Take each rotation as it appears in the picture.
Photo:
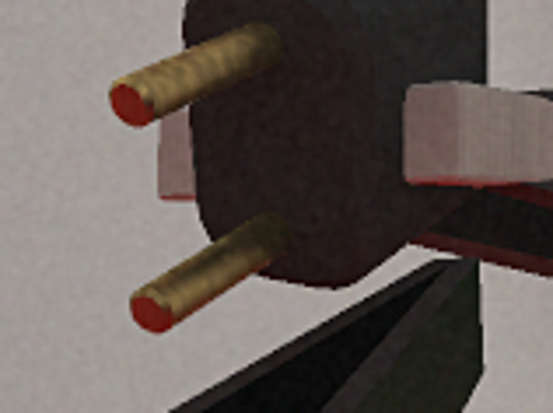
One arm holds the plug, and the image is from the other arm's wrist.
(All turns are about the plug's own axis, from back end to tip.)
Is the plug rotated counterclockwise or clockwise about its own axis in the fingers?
Clockwise
